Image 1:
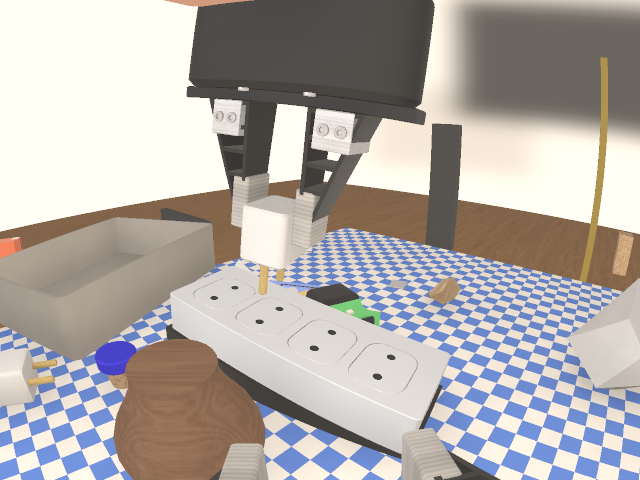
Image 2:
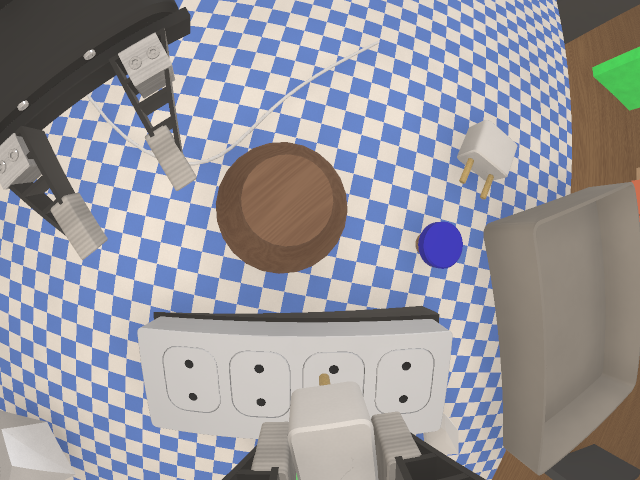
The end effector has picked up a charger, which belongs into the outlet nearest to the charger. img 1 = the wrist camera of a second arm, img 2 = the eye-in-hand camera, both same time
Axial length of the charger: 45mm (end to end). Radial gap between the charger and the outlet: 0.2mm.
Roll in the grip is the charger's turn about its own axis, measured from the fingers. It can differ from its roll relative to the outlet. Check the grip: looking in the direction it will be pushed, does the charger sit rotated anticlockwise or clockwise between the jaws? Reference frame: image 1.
It sits rotated anticlockwise between the jaws.
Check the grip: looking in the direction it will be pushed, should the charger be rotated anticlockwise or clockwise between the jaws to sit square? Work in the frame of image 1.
It should be rotated clockwise between the jaws.
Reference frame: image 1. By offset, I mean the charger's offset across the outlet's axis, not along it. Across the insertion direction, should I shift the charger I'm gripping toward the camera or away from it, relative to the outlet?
I should shift it away from the camera.
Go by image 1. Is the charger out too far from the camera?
No
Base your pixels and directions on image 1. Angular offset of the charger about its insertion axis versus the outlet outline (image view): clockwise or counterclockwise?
counterclockwise
